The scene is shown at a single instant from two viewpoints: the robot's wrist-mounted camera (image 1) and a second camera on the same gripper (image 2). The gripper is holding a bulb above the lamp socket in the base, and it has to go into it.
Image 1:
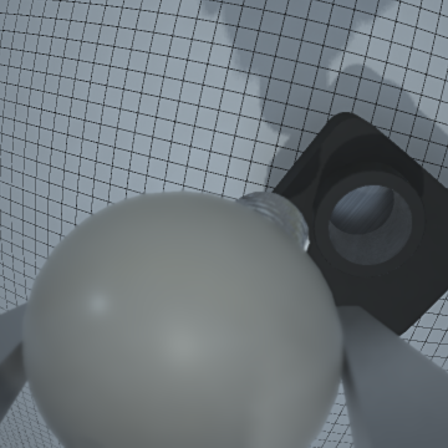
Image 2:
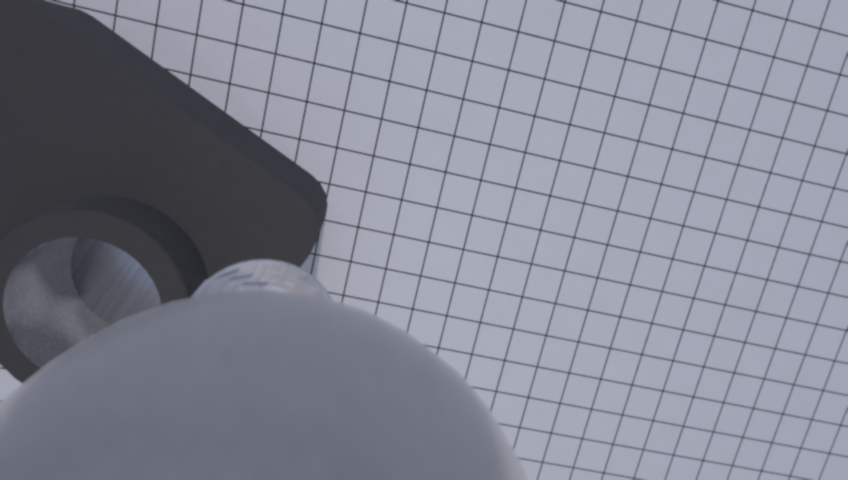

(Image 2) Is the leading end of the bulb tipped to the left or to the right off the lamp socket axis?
left
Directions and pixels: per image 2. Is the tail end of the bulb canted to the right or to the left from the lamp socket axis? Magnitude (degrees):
8° right
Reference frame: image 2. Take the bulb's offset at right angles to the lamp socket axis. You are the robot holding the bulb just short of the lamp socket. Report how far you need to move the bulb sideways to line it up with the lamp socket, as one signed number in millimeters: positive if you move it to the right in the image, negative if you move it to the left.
-32.1 mm
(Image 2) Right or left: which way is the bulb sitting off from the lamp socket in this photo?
right
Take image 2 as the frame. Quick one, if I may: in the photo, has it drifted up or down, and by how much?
Down, 1.0 mm
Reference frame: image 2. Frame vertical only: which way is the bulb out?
Toward the bottom
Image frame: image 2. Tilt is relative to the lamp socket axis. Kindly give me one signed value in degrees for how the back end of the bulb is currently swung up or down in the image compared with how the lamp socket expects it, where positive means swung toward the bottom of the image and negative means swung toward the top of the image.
+2°
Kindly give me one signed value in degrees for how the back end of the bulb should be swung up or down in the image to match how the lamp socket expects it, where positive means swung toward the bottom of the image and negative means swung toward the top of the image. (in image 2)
-2°
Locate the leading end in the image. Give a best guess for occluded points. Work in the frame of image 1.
[265, 232]
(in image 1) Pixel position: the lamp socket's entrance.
[371, 226]
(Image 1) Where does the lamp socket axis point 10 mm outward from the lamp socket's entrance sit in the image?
[376, 239]
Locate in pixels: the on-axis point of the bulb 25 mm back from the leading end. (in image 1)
[239, 268]
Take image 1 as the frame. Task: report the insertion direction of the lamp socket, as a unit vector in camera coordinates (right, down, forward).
[0.07, -0.20, 0.98]
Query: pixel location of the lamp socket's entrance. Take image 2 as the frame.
[83, 311]
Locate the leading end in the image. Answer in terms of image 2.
[262, 330]
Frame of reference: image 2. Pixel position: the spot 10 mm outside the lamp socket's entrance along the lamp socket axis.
[56, 332]
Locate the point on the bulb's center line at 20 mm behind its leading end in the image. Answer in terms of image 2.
[260, 386]
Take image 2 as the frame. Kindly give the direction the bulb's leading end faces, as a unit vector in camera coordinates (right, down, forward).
[-0.21, -0.26, 0.94]
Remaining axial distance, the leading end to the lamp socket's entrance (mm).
8.7 mm
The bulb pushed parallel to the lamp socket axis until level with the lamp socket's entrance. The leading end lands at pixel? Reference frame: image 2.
[270, 312]
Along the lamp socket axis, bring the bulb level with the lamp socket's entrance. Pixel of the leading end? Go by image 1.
[267, 222]
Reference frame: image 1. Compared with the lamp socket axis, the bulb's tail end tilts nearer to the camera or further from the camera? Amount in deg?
3° nearer
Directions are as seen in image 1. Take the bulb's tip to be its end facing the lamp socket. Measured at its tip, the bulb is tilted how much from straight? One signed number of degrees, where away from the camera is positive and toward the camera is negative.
+3°
